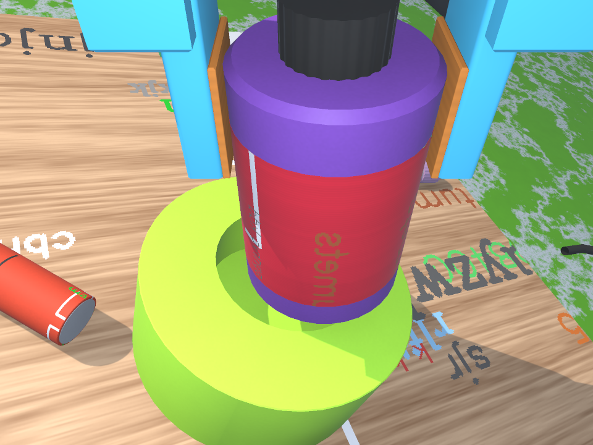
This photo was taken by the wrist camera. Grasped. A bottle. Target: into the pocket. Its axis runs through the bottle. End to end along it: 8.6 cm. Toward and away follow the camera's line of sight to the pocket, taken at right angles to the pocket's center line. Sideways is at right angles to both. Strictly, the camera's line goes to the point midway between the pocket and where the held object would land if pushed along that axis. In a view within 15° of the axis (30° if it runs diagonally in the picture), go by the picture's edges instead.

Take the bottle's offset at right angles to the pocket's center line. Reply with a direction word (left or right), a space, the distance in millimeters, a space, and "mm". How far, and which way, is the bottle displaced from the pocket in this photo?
right 9.0 mm
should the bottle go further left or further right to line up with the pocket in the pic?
further left
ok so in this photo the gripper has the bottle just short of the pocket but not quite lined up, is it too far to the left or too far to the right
too far to the right
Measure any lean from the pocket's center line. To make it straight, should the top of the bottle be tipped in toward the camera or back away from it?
It should be tipped 7 degrees back away from the camera.
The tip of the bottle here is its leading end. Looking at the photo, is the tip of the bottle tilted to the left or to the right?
To the right.
